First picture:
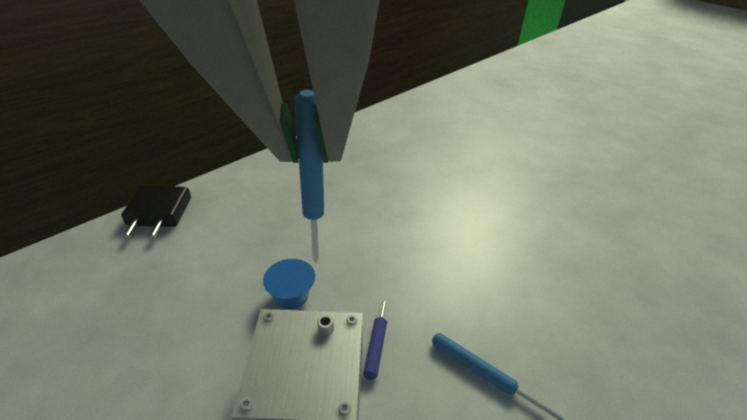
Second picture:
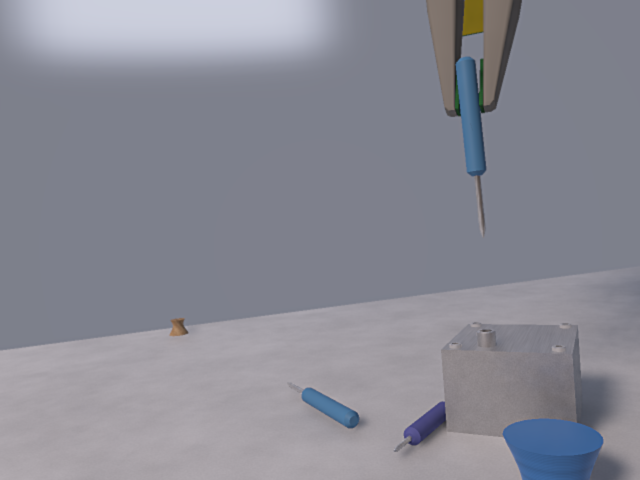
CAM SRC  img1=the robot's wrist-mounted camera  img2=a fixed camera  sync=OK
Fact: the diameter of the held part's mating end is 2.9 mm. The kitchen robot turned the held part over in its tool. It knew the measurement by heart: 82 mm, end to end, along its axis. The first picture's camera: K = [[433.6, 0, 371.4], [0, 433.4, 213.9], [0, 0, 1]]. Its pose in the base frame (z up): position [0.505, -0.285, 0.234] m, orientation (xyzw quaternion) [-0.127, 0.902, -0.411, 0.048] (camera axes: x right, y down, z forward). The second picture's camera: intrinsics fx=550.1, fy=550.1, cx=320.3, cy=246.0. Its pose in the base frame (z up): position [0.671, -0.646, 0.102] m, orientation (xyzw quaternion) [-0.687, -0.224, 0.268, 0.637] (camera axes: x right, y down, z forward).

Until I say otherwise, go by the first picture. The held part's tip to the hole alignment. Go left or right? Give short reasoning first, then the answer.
Bottom at (316, 263), hole at (325, 321)
Gap along the axis ≈ 43.1 mm
Pushed straight in, it lands at (321, 320)
Its miss has a component of 3.6 px left
Scale that way ≈ 1.96 px/mm
Offset = 3.6 / 1.96 = 1.8 mm
Final answer: Right
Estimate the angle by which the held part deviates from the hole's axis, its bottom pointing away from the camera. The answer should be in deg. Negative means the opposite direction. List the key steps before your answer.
Bottom at (316, 263)
50 mm back along its center line: (311, 173)
If it were straight, that would be at (307, 172)
The difference has a component of 1.0 px closer to the camera
At about 1.56 px/mm, that's 1.0 / 1.56 = 0.6 mm
Its rear end leans asin(0.6 / 50) = 1° that way, so its bottom points farther from the camera
Final answer: 1
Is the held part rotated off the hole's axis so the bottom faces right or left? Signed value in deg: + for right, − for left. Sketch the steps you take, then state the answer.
Bottom at (316, 263)
50 mm back along its center line: (311, 173)
If it were straight, that would be at (307, 172)
The difference has a component of 4.2 px right
At about 2.7 px/mm, that's 4.2 / 2.7 = 1.6 mm
Its rear end leans asin(1.6 / 50) = 2° that way, so its bottom points left
Final answer: -2
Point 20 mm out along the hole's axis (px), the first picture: (323, 296)
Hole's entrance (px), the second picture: (485, 330)
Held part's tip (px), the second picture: (483, 237)
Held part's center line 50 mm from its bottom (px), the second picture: (472, 129)
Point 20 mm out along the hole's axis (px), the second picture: (482, 287)
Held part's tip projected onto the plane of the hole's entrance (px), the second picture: (490, 330)
